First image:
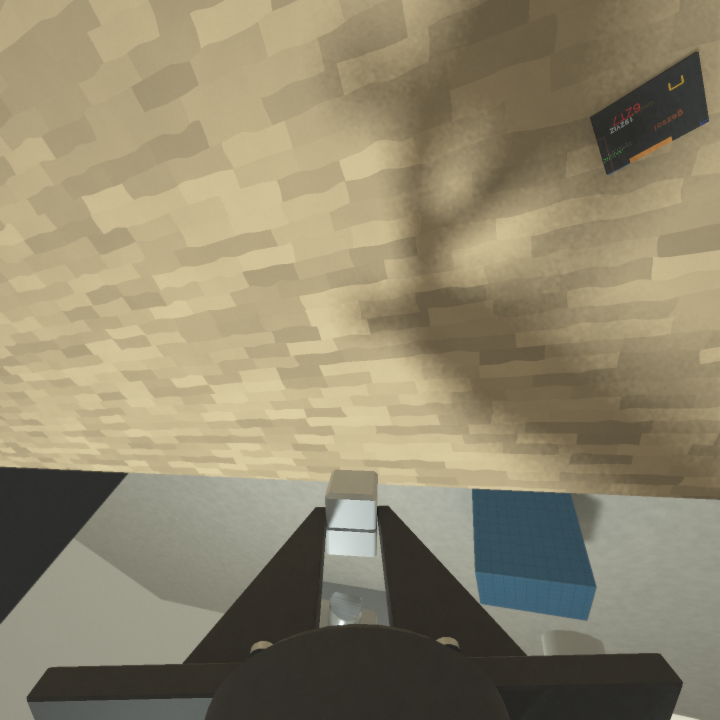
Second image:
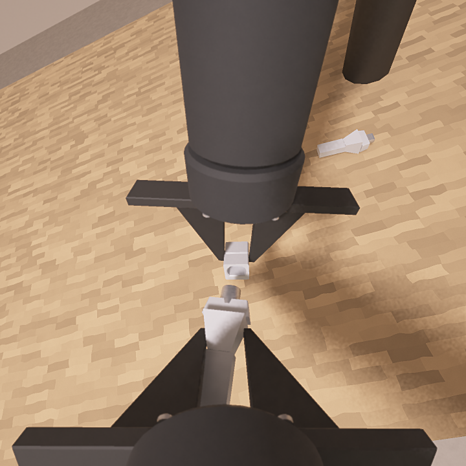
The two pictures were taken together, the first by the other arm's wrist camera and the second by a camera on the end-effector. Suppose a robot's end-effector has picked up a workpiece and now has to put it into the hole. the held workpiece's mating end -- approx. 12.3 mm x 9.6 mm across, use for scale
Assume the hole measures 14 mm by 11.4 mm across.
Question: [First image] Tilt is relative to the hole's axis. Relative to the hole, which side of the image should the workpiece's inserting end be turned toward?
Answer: Left
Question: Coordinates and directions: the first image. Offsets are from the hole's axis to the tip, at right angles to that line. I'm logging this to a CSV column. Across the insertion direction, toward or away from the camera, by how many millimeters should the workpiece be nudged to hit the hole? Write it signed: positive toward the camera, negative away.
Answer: -9
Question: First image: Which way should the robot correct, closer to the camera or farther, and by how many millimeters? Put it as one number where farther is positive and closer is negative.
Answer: +9 mm
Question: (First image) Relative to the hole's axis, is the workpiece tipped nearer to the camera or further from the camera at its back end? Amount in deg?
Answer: Further, 7°
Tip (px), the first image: (346, 603)
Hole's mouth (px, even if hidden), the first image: (353, 537)
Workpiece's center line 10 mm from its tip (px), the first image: (343, 621)
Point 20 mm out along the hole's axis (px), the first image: (354, 581)
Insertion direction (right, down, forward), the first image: [-0.01, -0.97, -0.23]
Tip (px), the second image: (231, 289)
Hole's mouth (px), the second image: (236, 272)
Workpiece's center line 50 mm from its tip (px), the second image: (215, 381)
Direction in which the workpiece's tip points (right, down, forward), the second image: [0.17, -0.76, 0.63]
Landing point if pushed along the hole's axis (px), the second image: (232, 264)
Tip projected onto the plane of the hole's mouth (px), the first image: (345, 555)
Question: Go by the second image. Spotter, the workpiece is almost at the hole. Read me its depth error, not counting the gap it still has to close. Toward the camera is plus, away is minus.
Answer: +9 mm
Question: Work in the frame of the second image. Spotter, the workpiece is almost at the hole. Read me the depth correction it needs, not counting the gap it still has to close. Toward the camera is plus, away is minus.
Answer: -9 mm
